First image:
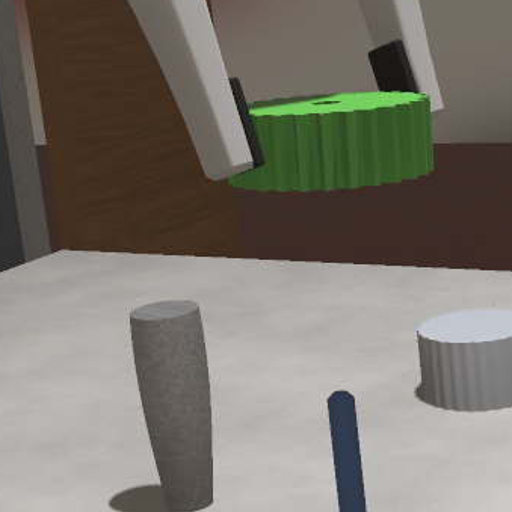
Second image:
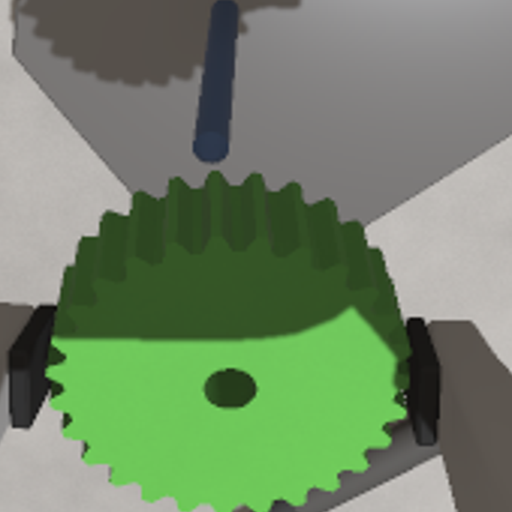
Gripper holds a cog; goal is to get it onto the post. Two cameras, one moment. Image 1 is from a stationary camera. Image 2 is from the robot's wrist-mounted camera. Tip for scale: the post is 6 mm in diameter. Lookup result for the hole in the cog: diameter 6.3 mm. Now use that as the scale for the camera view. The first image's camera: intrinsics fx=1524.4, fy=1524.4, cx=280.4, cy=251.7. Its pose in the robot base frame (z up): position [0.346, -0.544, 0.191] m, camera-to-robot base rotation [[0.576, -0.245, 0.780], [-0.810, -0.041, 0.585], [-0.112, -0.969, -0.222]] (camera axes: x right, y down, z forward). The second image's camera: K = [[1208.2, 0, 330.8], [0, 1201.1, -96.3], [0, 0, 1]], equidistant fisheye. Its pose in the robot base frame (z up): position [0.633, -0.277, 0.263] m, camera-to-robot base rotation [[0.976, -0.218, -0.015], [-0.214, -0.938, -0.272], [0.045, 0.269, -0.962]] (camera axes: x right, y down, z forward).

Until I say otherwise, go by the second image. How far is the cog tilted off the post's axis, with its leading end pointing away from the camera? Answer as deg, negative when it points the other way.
0

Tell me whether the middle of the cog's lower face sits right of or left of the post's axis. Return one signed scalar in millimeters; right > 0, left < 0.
+4.2

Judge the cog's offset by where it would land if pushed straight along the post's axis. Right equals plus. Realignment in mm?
-4.2 mm

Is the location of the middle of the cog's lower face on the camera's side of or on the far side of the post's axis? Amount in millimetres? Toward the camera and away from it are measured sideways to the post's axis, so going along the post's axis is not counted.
0.6 mm to the camera's side

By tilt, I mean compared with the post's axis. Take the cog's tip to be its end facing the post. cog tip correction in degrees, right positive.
3

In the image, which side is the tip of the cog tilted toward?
Left

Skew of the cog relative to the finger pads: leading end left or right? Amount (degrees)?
4 deg left

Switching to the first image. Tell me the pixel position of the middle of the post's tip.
(340, 392)

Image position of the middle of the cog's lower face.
(330, 174)

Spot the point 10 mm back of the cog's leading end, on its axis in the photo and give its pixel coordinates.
(327, 127)

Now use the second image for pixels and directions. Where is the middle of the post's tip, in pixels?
(210, 151)

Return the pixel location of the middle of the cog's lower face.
(227, 316)

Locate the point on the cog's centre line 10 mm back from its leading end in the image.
(229, 363)

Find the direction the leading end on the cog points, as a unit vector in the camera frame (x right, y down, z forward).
[-0.10, -0.27, 0.96]

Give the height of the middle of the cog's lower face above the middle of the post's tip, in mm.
47.0

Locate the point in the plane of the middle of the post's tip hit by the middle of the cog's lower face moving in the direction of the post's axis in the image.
(236, 150)

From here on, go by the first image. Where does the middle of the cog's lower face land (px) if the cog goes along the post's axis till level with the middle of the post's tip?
(353, 387)

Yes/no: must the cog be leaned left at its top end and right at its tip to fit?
yes
